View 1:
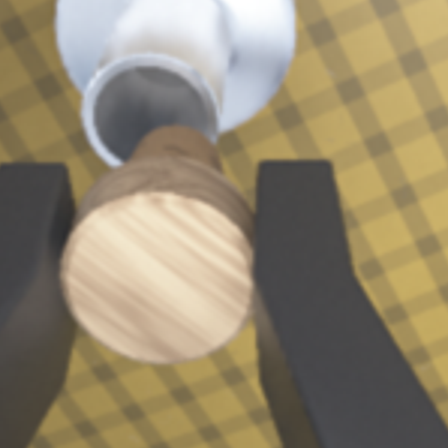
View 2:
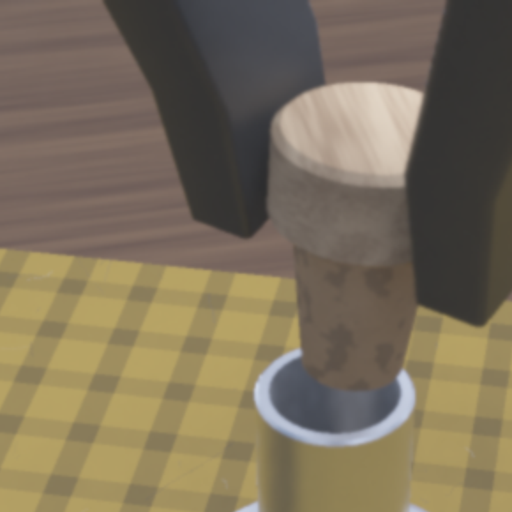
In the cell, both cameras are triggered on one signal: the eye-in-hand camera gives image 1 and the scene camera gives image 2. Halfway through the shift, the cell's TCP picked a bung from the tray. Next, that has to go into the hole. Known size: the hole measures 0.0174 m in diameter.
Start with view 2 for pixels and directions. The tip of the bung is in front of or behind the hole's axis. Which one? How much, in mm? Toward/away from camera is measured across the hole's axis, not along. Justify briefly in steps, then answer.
View 2: tip at [352, 360], hole at [334, 390]
View 1: tip at [176, 166], hole at [150, 119]
Let g be the gap along the axis, d the offset away from view 2's camera, and s the offset to the right in view 2
s ≈ 2.2 mm
In view 2 it looks 3.8 mm out along the axis: 0.77 g + 0.63 d = 3.8
In view 1 it looks 5.5 mm out along the axis: 0.44 g - 0.56 d - 0.7 s = 5.5
Solving: g = 9.3 mm, d = -5.3 mm
So: 5.3 mm in front
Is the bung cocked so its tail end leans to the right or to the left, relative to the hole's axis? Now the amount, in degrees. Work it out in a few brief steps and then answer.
Tip at [352, 360]
30 mm back along its center line: [371, 149]
If it were straight, that would be at [356, 153]
The difference has a component of 15.0 px to the right
At about 8.77 px/mm, that's 15.0 / 8.77 = 1.7 mm
Its tail end leans asin(1.7 / 30) = 3° that way, so its tip points to the left
So: 3° right
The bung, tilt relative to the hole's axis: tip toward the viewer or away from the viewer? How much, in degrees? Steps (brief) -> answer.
Tip at [352, 360]
30 mm back along its center line: [371, 149]
If it were straight, that would be at [356, 153]
The difference has a component of 4.2 px away from the viewer
At about 4.64 px/mm, that's 4.2 / 4.64 = 0.9 mm
Its tail end leans asin(0.9 / 30) = 2° that way, so its tip points toward the viewer
So: 2° toward
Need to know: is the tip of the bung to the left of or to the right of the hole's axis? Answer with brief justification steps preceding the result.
Tip at [352, 360], hole at [334, 390]
Gap along the axis ≈ 9.2 mm
Pushed straight in, it lands at [351, 416]
Its miss has a component of 16.7 px to the right
Scale that way ≈ 7.72 px/mm
Offset = 16.7 / 7.72 = 2.2 mm
So: Right
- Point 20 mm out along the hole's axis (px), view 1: [132, 184]
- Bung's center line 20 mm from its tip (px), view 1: [166, 233]
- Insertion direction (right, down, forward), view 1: [-0.02, -0.39, 0.92]
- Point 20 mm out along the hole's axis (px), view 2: [336, 265]
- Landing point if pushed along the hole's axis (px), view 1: [182, 138]
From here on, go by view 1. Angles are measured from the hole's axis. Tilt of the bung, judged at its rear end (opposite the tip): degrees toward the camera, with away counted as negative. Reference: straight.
4°
